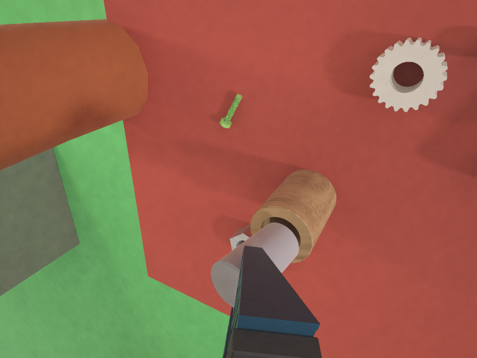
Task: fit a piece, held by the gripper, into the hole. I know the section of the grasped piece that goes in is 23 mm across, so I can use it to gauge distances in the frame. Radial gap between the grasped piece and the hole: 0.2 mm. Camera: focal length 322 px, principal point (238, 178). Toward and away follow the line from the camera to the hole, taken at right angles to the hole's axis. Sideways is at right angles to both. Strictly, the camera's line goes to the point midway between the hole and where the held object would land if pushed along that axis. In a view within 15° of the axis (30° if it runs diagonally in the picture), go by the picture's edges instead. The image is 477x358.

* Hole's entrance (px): (279, 235)
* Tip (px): (280, 241)
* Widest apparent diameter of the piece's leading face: 43 px
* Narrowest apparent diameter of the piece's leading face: 30 px
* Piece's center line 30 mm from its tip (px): (245, 273)
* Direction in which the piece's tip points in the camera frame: [0.61, -0.34, 0.71]
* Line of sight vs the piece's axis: 45 deg
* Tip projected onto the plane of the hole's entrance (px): (284, 234)
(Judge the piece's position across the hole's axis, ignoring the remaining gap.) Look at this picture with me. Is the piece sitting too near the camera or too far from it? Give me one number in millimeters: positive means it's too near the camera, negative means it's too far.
+3 mm
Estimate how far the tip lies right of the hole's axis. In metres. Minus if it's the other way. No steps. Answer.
+0.002
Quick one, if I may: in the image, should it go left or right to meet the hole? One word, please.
left
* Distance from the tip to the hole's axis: 0.003 m
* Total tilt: 9 deg
